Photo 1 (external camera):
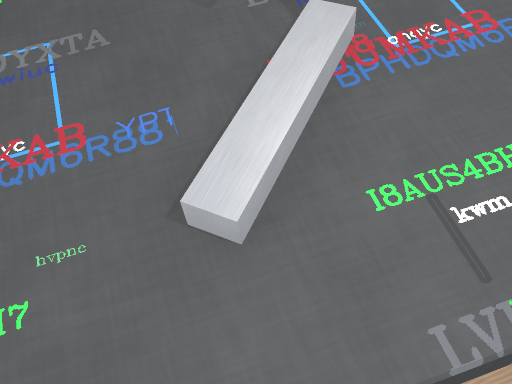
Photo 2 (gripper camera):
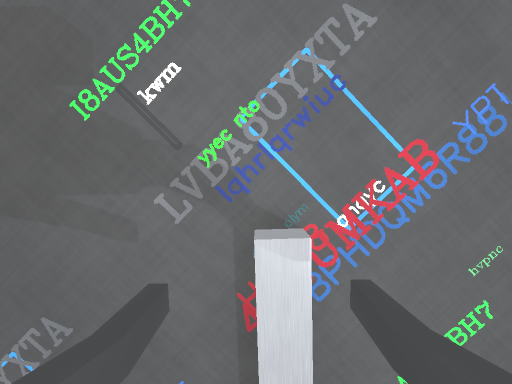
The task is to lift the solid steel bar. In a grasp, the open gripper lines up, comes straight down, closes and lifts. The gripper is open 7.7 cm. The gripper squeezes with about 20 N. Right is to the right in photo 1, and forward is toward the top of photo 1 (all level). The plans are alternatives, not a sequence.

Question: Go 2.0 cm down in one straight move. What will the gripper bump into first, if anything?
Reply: Nothing

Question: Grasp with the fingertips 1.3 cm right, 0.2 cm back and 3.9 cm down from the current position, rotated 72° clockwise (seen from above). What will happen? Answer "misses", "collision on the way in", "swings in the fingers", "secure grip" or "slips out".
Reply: collision on the way in

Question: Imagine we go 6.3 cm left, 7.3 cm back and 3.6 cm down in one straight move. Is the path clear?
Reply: No

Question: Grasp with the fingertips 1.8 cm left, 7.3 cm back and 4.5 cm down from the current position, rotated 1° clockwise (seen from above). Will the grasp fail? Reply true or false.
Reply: false

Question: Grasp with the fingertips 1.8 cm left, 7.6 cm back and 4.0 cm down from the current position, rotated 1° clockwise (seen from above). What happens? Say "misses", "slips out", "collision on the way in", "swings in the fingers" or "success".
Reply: success

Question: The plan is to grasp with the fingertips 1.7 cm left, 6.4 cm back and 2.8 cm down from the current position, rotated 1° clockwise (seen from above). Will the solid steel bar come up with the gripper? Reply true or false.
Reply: false

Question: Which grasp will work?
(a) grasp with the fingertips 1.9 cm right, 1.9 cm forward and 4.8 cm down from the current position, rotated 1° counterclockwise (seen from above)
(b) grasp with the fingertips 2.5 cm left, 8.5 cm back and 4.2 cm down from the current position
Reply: (b)

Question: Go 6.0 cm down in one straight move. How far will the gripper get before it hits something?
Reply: About 5.3 cm

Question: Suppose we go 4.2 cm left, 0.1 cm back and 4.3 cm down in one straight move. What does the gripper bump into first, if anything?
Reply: The solid steel bar

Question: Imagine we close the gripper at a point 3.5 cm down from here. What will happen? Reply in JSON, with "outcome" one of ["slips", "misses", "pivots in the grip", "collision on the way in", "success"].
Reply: {"outcome": "pivots in the grip"}

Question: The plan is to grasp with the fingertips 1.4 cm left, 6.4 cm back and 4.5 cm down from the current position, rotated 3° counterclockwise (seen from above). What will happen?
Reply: It's held firmly, and lifts cleanly.

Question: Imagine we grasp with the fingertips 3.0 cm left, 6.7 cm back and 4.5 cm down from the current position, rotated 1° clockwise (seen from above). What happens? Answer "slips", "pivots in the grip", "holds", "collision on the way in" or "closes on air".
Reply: holds

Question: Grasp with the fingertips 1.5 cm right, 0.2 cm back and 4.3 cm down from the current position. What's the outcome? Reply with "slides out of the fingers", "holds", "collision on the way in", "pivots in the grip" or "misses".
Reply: pivots in the grip

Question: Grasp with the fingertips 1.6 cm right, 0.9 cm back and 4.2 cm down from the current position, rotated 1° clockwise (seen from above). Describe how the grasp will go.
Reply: It swings in the fingers, since they grip too far from its center of mass.
